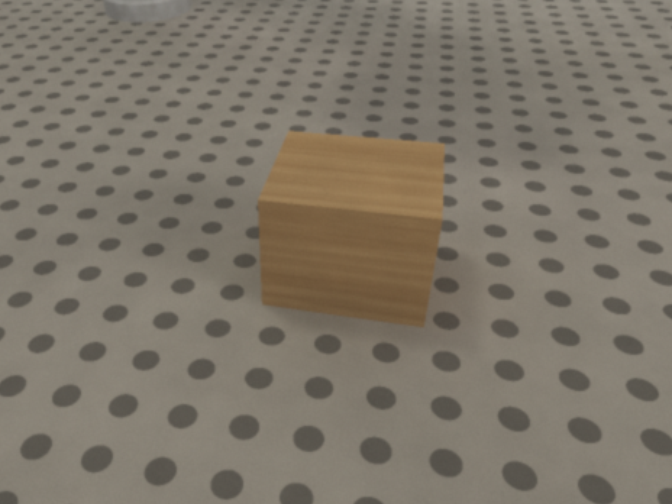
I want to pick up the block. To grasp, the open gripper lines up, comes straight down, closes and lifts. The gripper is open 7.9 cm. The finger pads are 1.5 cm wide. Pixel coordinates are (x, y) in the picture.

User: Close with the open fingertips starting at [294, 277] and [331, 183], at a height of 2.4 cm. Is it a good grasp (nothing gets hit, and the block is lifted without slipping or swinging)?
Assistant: Yes
